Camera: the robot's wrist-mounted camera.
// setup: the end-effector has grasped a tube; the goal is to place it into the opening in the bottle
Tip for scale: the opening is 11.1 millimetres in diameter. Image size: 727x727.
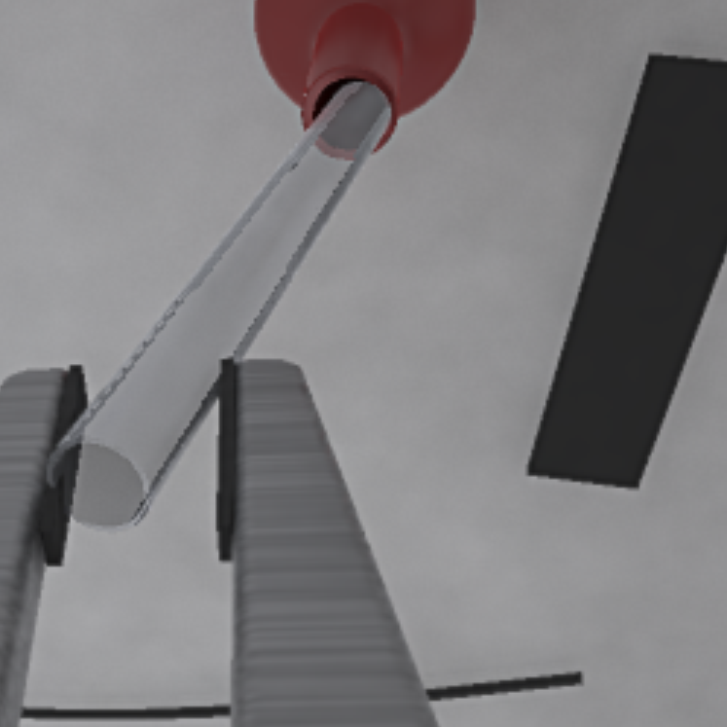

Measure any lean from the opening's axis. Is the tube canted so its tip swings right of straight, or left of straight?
Right
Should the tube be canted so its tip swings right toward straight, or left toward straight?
Left
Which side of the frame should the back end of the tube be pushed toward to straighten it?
Right
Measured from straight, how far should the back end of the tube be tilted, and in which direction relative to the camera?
3°, away from the camera
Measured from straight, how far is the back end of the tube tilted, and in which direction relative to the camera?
3°, toward the camera
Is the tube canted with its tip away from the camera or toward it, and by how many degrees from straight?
Tip away from the camera, 3°
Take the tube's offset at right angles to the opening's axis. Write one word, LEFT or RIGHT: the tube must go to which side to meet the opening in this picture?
LEFT
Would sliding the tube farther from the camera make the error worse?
No
